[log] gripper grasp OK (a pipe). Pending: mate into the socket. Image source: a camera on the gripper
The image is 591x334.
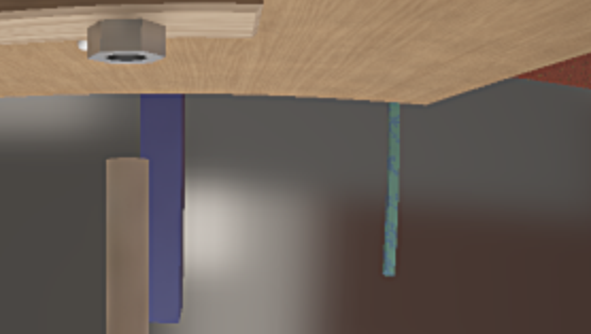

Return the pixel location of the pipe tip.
(127, 160)

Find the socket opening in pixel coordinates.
(126, 57)

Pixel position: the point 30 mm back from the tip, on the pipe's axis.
(127, 292)

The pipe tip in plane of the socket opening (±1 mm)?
no

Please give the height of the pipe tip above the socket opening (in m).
0.025 m

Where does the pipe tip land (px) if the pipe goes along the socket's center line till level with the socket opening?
(128, 51)

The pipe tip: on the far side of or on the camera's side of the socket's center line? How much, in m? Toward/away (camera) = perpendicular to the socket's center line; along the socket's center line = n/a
Hard to tell from this view: probably between 0.011 m to the camera's side and 0.001 m to the far side. I'd look again from closer, or from another side.

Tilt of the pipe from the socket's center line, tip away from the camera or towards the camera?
away

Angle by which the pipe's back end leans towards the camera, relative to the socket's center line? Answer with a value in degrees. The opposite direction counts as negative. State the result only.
6.0

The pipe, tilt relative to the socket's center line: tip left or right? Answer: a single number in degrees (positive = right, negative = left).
-0.3

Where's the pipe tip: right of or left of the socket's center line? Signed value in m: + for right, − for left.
0.000
